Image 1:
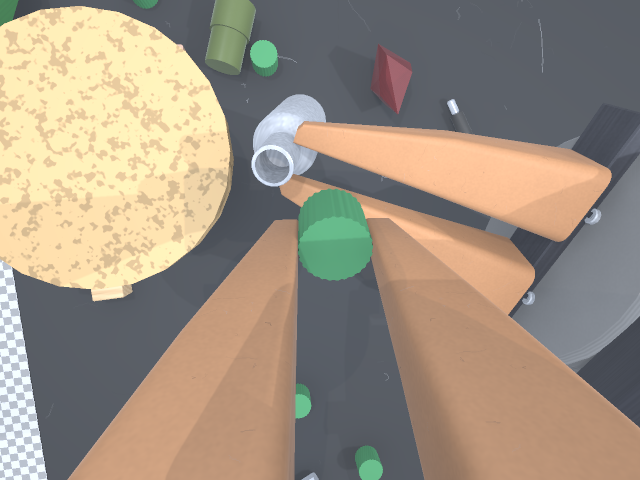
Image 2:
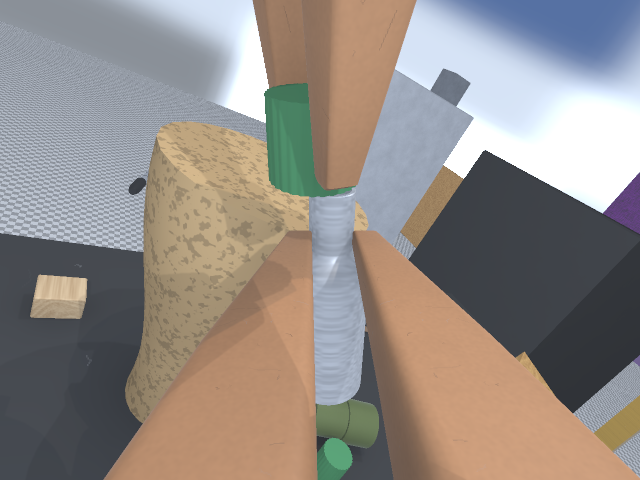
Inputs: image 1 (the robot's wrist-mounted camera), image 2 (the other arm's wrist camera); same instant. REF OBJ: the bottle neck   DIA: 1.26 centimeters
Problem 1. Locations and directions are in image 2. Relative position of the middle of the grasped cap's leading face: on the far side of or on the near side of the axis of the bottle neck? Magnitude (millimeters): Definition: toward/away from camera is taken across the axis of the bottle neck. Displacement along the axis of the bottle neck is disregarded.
Near side, 21 mm
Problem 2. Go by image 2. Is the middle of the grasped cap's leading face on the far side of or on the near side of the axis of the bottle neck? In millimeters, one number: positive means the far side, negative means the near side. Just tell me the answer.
-21
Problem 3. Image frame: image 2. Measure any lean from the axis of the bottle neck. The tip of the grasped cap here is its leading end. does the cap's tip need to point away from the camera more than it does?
no
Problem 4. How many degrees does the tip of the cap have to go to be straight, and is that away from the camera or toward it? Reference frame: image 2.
7°, toward the camera
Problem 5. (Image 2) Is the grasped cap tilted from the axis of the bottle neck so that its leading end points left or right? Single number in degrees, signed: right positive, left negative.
-1
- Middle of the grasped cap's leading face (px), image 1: [331, 218]
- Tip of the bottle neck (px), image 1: [272, 166]
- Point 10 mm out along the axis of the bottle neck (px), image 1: [265, 177]
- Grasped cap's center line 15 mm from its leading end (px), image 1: [335, 246]
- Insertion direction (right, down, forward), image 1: [0.08, -0.47, 0.88]
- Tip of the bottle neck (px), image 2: [332, 189]
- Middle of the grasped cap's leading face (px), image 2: [314, 177]
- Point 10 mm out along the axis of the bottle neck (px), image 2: [333, 151]
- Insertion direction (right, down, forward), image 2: [-0.01, 0.90, 0.43]
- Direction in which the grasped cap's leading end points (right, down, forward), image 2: [-0.02, 0.85, 0.53]
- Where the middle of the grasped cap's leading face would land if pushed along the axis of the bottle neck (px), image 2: [313, 219]
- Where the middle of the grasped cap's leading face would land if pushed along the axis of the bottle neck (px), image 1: [332, 205]
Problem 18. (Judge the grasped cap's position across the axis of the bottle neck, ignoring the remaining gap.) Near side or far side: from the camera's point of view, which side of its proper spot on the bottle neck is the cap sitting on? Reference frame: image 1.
Far side
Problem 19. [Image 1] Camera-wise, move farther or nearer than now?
Nearer
